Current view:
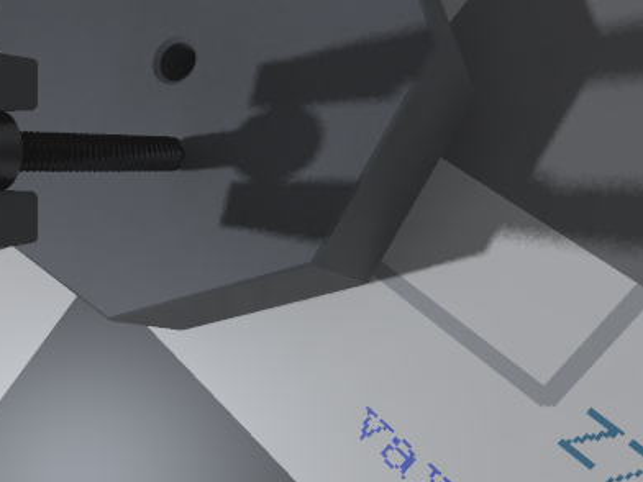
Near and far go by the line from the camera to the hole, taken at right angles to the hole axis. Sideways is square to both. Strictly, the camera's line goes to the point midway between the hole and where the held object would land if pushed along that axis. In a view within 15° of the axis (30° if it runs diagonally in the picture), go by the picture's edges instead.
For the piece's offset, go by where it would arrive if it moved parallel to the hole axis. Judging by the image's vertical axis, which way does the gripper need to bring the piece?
Up
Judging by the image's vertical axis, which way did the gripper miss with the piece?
Down
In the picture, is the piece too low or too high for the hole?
It's too low in the picture.
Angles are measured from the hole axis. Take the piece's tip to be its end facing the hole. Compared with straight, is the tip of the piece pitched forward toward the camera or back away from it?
The tip is pitched forward toward the camera.
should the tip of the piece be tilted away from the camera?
yes
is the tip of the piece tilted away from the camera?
no
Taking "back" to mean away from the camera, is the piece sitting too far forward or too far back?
too far forward
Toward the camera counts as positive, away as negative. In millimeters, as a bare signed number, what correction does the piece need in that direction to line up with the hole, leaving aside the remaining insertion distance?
-11
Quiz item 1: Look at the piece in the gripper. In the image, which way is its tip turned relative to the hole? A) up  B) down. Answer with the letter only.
A
